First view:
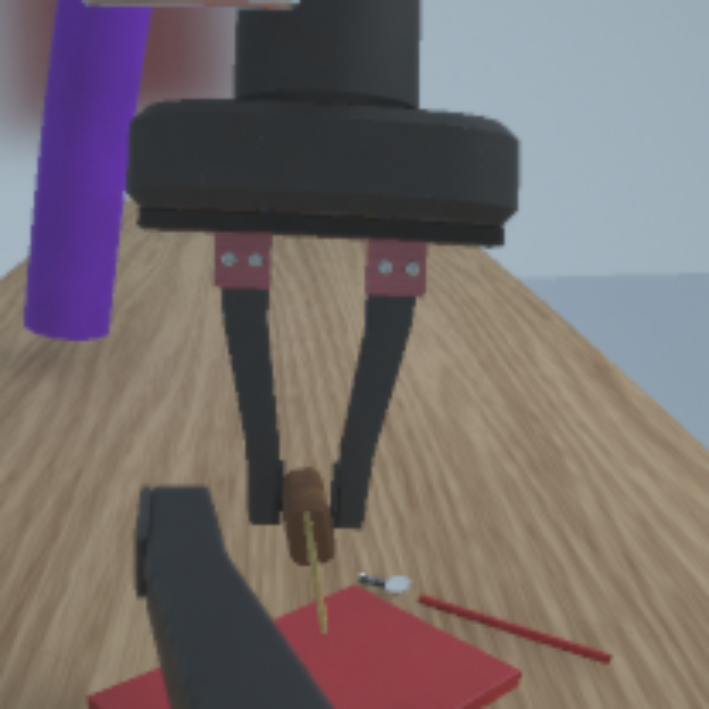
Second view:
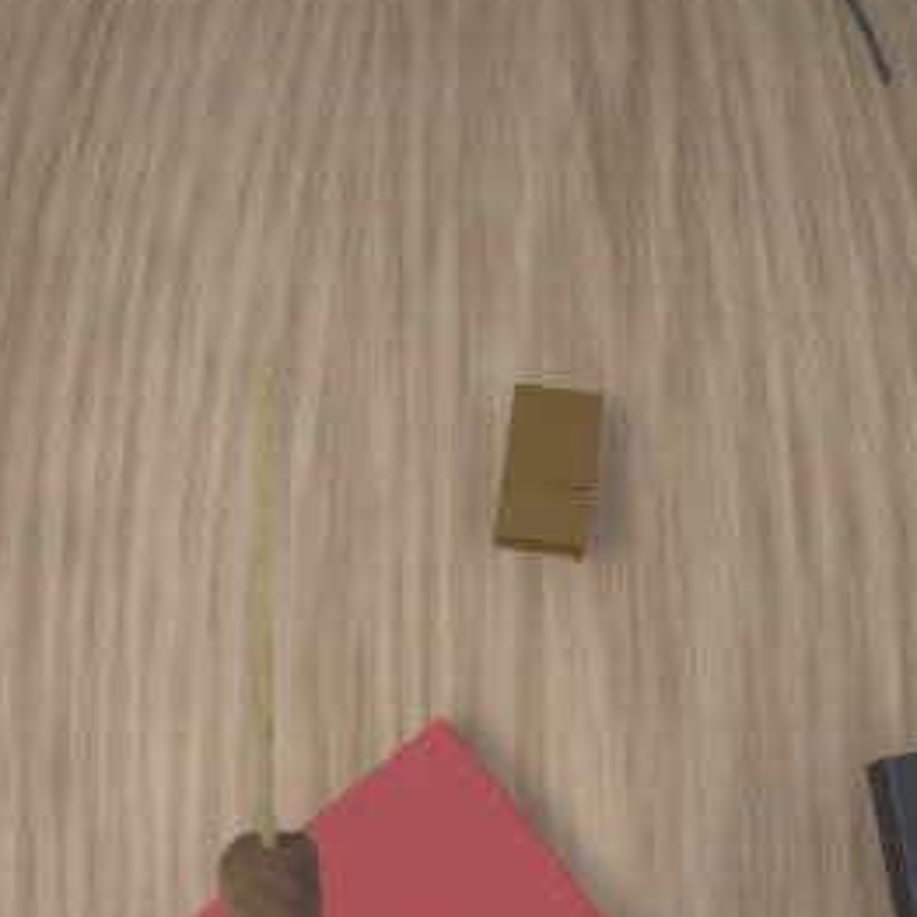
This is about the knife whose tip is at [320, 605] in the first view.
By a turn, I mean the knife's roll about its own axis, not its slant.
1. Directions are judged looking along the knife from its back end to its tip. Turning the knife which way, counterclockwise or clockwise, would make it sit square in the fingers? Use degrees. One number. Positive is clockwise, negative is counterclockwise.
-13
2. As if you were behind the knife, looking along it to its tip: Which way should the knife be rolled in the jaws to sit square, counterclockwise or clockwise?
counterclockwise
